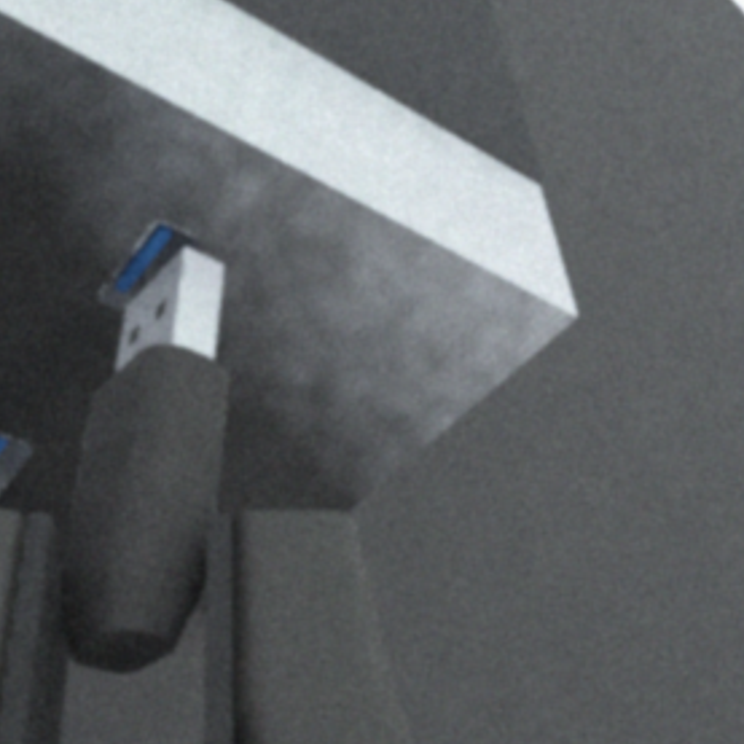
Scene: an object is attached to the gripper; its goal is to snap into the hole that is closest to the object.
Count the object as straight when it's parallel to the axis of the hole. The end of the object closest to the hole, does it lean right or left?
It leans right.

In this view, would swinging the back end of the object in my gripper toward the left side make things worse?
Yes

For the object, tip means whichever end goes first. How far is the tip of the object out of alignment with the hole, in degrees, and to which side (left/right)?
4 degrees, right

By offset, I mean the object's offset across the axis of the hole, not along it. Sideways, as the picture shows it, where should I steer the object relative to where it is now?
Further left

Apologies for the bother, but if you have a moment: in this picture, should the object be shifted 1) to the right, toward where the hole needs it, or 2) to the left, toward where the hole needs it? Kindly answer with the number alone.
2

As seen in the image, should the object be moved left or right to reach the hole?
Left

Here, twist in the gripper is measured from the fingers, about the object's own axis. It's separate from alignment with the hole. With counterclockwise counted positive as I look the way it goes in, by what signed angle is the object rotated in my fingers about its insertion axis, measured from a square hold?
-31°

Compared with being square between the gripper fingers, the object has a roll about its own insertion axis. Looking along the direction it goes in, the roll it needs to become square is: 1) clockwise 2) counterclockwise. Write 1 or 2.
2

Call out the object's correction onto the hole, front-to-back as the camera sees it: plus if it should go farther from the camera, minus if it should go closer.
+2.0 mm

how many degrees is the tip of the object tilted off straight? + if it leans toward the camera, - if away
+9°

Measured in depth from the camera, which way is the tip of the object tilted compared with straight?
Toward the camera

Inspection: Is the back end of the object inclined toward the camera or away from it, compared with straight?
The back end is inclined 9° away from the camera.
